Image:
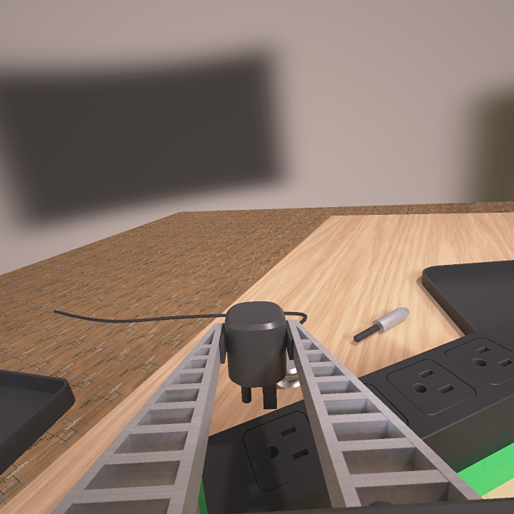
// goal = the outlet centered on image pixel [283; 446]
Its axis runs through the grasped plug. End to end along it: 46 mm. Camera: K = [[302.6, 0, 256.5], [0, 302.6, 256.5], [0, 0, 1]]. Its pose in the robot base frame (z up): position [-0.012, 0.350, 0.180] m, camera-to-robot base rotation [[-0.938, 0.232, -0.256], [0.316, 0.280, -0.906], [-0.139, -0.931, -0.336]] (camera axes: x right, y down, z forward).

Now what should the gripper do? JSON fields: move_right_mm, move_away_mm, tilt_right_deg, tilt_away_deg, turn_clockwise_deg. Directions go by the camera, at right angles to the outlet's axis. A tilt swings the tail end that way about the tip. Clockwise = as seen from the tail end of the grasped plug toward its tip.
{"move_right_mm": 8.1, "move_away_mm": -14.0, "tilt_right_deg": -6, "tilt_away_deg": -8, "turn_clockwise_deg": -16}
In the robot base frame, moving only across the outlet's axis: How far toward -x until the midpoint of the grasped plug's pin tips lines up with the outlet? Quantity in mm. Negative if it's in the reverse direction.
5
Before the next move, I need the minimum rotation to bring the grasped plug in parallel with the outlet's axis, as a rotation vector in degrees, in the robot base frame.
[-6, 8, 0]
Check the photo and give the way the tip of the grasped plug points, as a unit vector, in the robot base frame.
[0.14, 0.11, -0.98]
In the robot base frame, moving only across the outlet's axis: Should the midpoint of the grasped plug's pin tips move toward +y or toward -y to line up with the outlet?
+y
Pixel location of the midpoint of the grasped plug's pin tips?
(258,400)
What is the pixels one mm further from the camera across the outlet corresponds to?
2.0
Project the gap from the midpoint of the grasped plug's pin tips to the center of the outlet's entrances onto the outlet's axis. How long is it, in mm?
15 mm
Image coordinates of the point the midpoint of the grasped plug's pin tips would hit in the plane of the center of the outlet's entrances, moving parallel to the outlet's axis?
(263,423)
